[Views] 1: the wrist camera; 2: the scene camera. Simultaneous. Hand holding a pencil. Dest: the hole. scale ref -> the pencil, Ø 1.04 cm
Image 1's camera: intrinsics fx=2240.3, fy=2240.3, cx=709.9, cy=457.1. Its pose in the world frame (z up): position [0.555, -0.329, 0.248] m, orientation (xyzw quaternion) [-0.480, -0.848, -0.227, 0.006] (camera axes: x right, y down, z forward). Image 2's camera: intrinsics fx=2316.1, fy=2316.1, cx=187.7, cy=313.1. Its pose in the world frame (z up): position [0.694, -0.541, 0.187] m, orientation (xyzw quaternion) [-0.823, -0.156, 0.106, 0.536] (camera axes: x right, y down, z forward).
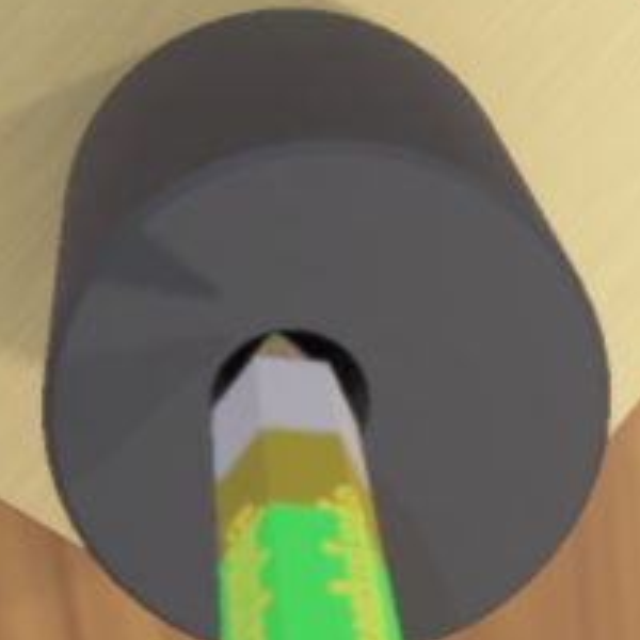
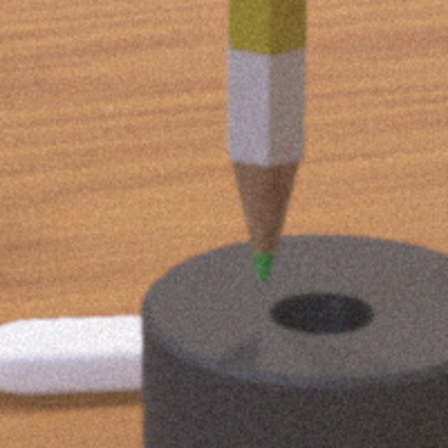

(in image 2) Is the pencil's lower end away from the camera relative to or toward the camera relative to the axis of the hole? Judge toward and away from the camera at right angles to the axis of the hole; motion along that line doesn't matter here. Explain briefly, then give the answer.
Image 2: leading end at (264, 280), hole at (322, 313)
Image 1: leading end at (275, 340), hole at (290, 404)
Let g be the gap along the axis, d the offset away from image 2's camera, and s the offset to the right in image 2
s ≈ -7.3 mm
In image 2 it looks 3.9 mm out along the axis: 0.92 g + 0.4 d + 0.01 s = 3.9
In image 1 it looks -0.4 mm across the axis (right is positive): 0.94 d - 0.33 s = -0.4
Solving: g = 5.6 mm, d = -3.0 mm
Answer: Toward
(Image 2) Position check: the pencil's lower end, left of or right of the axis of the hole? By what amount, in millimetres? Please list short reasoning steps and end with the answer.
Leading end at (264, 280), hole at (322, 313)
Gap along the axis ≈ 5.6 mm
Pushed straight in, it lands at (264, 321)
Its miss has a component of 57.9 px left
Scale that way ≈ 7.95 px/mm
Offset = 57.9 / 7.95 = 7.3 mm
Answer: Left, 7.3 mm
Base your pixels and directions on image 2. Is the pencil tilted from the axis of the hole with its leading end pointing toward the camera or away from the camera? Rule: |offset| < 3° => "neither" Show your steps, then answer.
Leading end at (264, 280)
30 mm back along its center line: (266, 49)
If it were straight, that would be at (265, 49)
The difference has a component of 0.8 px toward the camera
At about 2.51 px/mm, that's 0.8 / 2.51 = 0.3 mm
Its rear end leans asin(0.3 / 30) = 1° that way, so its leading end points away from the camera
Answer: neither
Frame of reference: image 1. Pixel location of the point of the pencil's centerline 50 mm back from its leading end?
(309, 615)
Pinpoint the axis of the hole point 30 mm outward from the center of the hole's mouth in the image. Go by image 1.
(315, 553)
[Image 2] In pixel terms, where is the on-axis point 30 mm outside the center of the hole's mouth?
(326, 86)
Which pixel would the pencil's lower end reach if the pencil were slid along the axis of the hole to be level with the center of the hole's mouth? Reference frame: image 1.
(271, 317)
